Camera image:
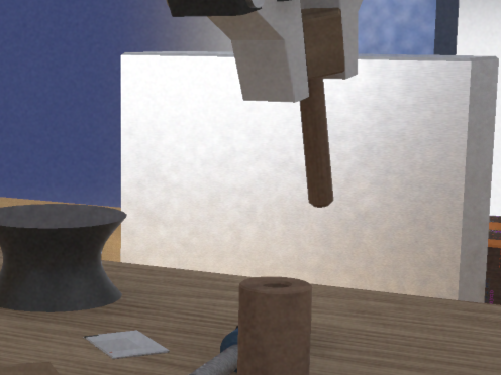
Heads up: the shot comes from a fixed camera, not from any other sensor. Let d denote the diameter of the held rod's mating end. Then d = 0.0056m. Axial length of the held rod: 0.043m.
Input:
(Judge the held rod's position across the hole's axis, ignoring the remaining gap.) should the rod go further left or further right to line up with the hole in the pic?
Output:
further left

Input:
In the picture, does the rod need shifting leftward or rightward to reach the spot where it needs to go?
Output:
It needs shifting leftward.

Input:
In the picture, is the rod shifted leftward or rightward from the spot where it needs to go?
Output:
It's shifted rightward.

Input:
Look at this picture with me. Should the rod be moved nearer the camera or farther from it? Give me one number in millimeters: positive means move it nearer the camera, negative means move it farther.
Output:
+10 mm

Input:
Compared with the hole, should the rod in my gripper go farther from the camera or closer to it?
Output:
It should go closer to the camera.

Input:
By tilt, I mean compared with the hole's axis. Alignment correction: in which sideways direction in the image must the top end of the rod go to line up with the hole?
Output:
Right

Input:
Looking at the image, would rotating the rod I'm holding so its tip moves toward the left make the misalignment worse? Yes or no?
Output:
No

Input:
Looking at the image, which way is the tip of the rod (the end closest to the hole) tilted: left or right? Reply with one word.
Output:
right

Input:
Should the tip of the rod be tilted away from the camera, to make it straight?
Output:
No
